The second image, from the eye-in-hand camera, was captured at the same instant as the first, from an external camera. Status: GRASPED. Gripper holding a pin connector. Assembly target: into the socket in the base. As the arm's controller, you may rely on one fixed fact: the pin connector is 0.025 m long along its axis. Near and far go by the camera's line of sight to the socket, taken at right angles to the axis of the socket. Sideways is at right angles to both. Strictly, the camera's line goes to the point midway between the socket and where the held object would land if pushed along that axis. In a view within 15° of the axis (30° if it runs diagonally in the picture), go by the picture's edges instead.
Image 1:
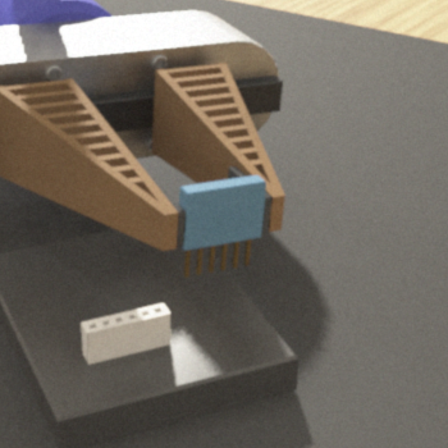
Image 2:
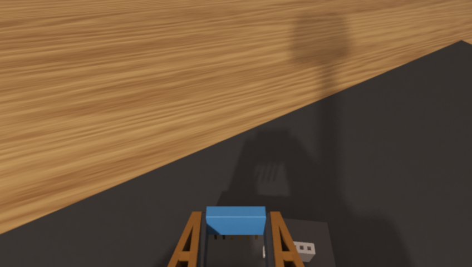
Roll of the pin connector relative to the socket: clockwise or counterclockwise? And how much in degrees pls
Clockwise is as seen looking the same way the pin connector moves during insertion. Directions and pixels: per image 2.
counterclockwise, 3°
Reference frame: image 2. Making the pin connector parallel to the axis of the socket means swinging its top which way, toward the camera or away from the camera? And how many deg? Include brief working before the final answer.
Lower end at (236, 238)
20 mm back along its center line: (236, 217)
If it were straight, that would be at (240, 216)
The difference has a component of 2.9 px toward the camera
At about 2.4 px/mm, that's 2.9 / 2.4 = 1.2 mm
Its top leans asin(1.2 / 20) = 3° that way, so its lower end points away from the camera
So: away, 3°
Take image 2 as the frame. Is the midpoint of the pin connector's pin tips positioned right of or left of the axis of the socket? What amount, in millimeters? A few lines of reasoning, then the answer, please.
Lower end at (236, 238), socket at (290, 246)
Gap along the axis ≈ 6.9 mm
Pushed straight in, it lands at (234, 244)
Its miss has a component of 52.9 px left
Scale that way ≈ 2.25 px/mm
Offset = 52.9 / 2.25 = 23.5 mm
So: left, 23.5 mm
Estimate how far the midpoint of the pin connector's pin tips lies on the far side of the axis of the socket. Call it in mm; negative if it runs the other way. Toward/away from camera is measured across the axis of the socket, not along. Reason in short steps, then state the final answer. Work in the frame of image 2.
Image 2: lower end at (236, 238), socket at (290, 246)
Image 1: lower end at (216, 270), socket at (125, 317)
Let g be the gap along the axis, d the offset away from image 2's camera, and s the offset to the right in image 2
s ≈ -23.5 mm
In image 2 it looks -10.2 mm out along the axis: 0.45 g + 0.88 d + 0.17 s = -10.2
In image 1 it looks 11.1 mm out along the axis: 0.82 g - 0.58 d + 0.03 s = 11.1
Solving: g = 6.9 mm, d = -10.6 mm
So: -10.6
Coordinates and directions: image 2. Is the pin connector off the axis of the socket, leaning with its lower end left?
no
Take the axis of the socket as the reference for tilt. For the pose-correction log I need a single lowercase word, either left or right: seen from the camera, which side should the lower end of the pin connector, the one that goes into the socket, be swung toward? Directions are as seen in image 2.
left
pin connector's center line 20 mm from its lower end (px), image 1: (222, 201)
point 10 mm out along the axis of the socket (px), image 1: (124, 285)
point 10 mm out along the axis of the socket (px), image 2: (295, 237)
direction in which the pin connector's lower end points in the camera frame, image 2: [0.00, 0.68, 0.73]
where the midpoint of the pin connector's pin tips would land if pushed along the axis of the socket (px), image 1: (216, 292)
